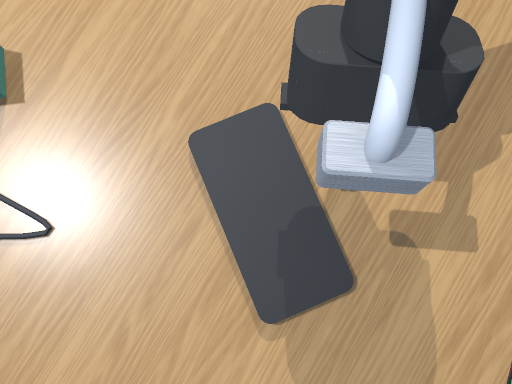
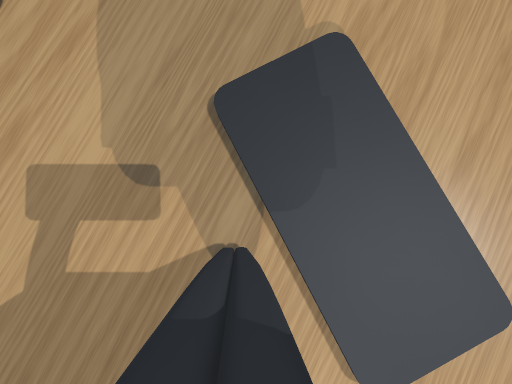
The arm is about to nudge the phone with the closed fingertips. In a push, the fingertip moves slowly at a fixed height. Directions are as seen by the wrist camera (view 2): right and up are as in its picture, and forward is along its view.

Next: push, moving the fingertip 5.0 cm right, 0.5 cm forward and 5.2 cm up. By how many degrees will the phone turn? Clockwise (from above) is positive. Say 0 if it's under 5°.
32

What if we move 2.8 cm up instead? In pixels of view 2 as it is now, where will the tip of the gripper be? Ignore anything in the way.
[235, 198]
